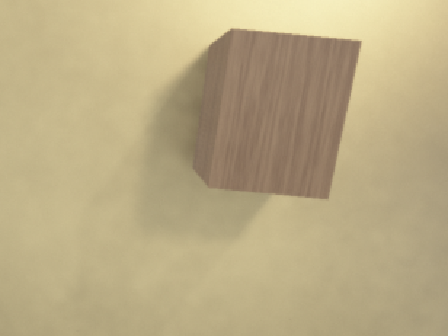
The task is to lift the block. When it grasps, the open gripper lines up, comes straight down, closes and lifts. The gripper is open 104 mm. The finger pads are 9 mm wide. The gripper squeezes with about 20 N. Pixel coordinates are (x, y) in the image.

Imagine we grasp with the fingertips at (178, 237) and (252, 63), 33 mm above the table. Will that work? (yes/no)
no
